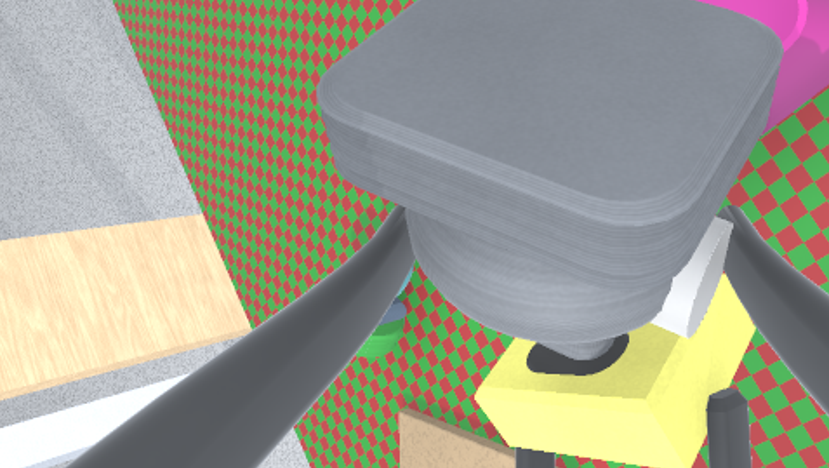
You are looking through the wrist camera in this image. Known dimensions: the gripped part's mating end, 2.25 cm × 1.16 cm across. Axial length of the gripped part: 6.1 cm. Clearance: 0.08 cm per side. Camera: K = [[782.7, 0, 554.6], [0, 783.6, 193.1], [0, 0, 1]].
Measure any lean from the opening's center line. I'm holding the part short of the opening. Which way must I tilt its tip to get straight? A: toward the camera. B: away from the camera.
A

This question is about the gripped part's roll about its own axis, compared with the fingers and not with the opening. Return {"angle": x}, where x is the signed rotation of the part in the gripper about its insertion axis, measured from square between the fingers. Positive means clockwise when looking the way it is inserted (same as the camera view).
{"angle": 28}

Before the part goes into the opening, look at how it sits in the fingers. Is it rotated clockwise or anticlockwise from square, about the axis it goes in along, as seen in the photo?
It's rotated clockwise from square.

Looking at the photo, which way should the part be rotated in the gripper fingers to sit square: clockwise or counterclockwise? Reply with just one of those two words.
counterclockwise

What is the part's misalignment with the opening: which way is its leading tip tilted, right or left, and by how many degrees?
Left, 19 degrees
